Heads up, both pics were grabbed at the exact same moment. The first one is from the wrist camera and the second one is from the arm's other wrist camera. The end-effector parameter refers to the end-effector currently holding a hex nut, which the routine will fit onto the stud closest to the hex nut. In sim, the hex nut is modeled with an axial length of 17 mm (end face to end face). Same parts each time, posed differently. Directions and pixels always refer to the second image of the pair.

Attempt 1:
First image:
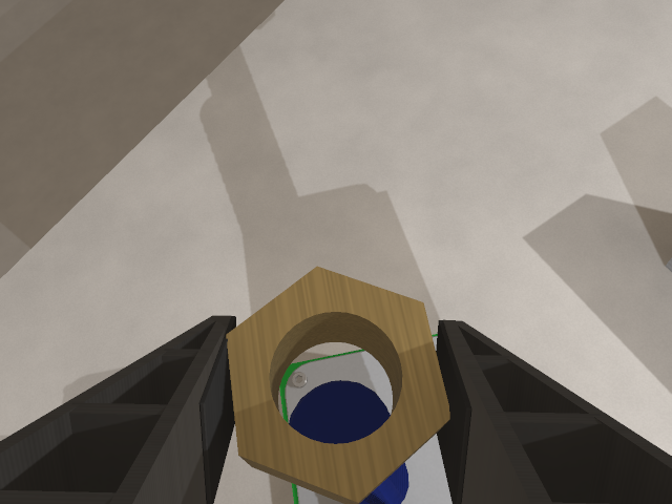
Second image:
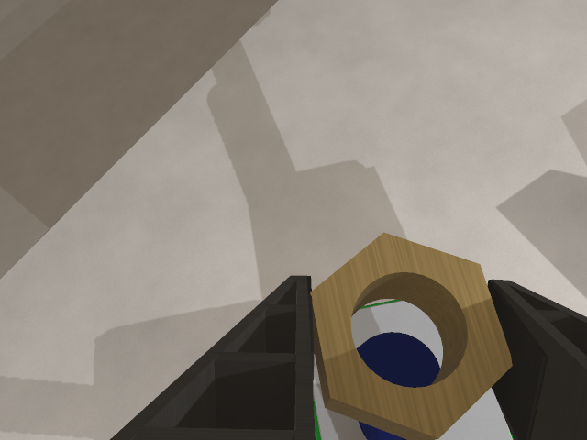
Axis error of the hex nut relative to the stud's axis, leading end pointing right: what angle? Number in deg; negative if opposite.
-8
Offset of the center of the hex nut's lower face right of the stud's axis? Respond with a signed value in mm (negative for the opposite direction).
-0.1
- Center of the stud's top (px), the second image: (395, 377)
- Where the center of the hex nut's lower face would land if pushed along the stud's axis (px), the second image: (392, 351)
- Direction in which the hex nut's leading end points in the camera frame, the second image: [0.00, 0.42, 0.91]

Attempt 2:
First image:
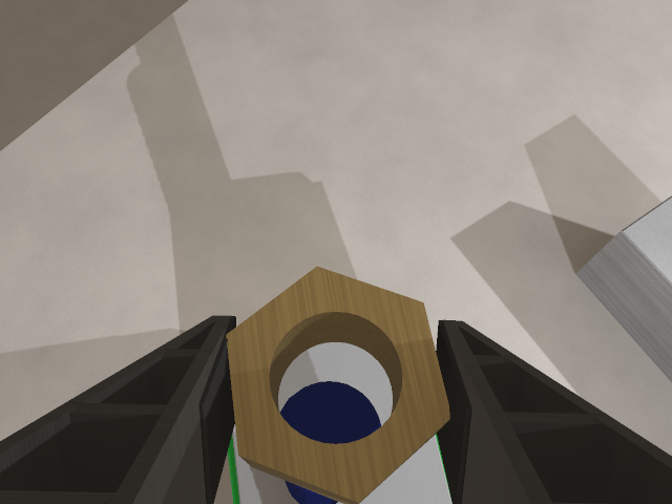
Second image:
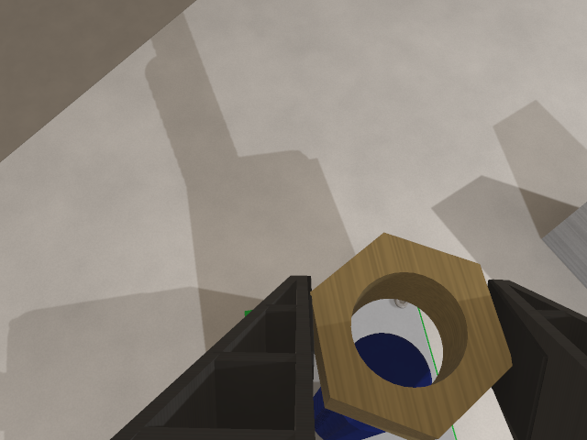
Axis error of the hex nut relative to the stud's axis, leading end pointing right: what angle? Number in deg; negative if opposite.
3
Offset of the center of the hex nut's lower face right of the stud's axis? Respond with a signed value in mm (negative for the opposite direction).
0.9
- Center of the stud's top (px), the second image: (386, 378)
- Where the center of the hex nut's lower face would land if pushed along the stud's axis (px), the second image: (388, 350)
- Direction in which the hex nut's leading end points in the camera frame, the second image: [0.00, 0.42, 0.91]
